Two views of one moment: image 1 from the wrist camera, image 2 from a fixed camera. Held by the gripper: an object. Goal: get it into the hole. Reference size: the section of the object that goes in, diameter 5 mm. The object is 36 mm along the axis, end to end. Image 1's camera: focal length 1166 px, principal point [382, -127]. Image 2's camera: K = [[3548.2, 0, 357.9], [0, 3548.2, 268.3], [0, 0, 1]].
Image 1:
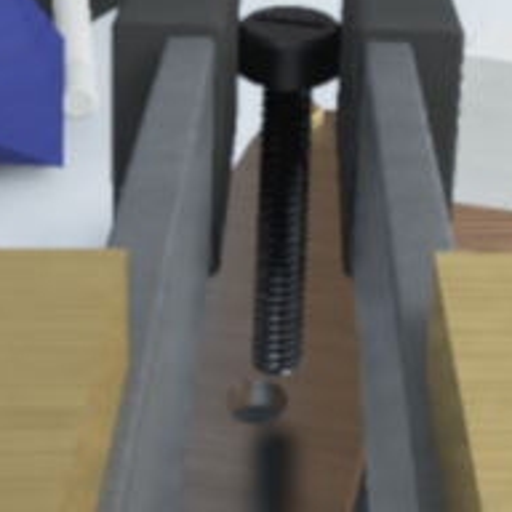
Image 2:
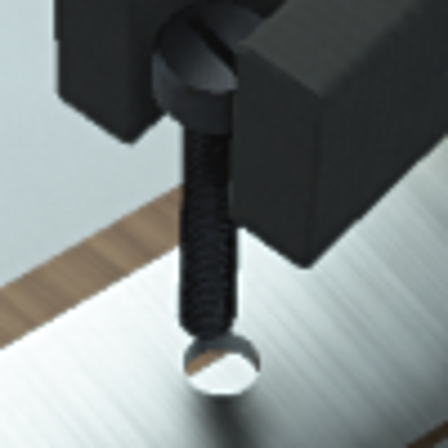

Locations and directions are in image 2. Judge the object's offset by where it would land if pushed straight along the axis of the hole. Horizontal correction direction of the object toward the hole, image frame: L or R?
R
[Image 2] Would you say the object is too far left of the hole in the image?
Yes
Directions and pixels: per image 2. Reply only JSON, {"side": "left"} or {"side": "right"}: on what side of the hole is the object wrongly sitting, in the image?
{"side": "left"}
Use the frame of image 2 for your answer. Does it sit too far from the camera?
Yes.
